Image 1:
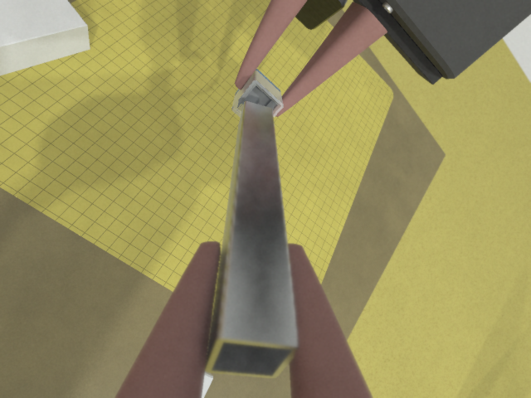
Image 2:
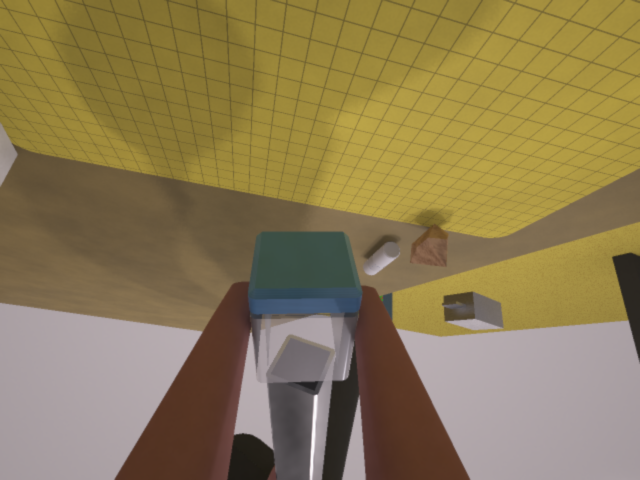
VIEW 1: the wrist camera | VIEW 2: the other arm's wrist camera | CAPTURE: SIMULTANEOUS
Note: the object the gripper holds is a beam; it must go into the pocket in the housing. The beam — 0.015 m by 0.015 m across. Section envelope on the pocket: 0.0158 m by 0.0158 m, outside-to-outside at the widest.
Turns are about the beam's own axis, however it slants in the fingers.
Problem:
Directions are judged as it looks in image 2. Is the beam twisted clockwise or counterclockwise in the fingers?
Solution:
Counterclockwise
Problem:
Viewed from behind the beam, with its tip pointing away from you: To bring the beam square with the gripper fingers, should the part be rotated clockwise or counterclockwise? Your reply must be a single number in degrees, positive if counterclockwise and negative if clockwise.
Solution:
13.2
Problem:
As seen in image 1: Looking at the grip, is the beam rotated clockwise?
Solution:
Yes
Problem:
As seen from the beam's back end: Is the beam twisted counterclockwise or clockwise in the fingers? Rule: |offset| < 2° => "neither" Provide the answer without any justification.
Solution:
Clockwise
